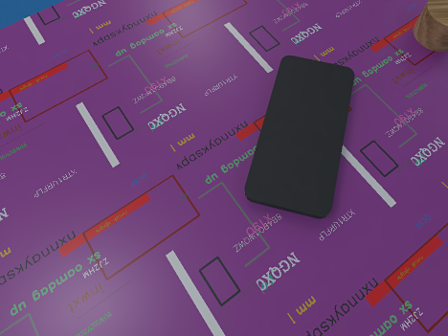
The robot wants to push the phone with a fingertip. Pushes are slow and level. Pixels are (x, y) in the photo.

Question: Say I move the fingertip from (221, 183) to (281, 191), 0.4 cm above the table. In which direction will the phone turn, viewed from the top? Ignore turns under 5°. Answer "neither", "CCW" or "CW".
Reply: CCW

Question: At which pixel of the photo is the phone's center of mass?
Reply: (303, 129)
